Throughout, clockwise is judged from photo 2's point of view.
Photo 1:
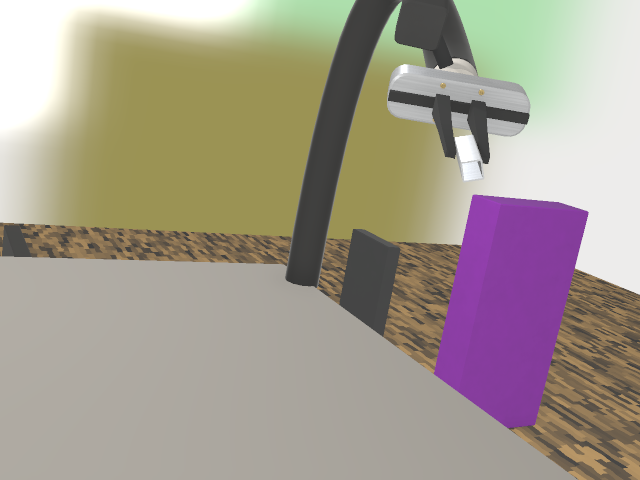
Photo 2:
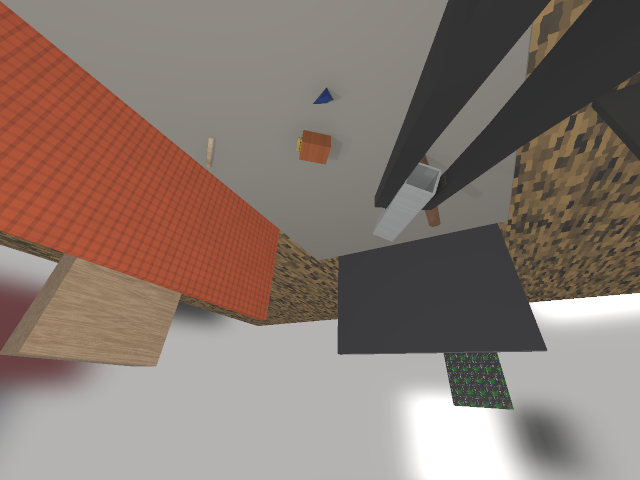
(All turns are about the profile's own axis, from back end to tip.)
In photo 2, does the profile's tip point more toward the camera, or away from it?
Away

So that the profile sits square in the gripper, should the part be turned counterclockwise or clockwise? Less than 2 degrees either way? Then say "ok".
Counterclockwise

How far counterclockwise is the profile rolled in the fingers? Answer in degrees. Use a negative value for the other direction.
-20
